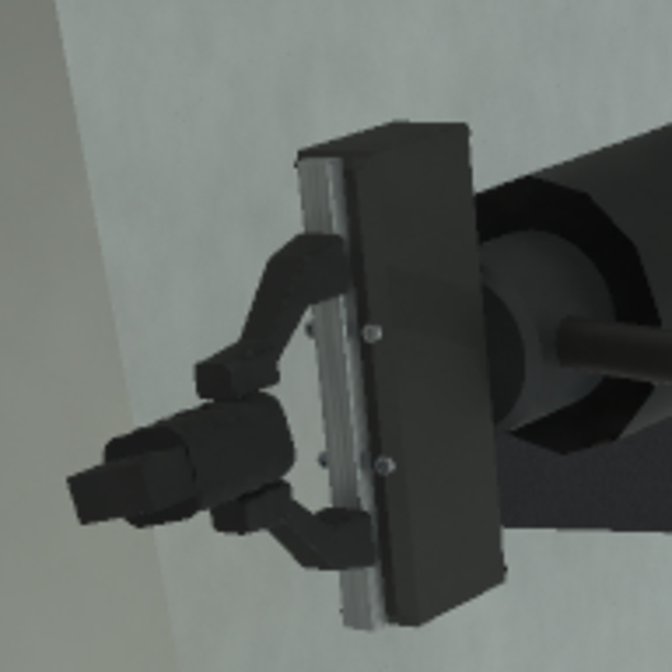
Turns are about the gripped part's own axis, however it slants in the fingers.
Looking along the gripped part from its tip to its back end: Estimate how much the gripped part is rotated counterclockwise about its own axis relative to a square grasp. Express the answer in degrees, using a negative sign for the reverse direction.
+13
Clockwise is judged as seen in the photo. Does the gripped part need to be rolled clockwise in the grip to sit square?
Yes
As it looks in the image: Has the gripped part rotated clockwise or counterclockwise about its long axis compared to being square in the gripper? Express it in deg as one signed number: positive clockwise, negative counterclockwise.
-13
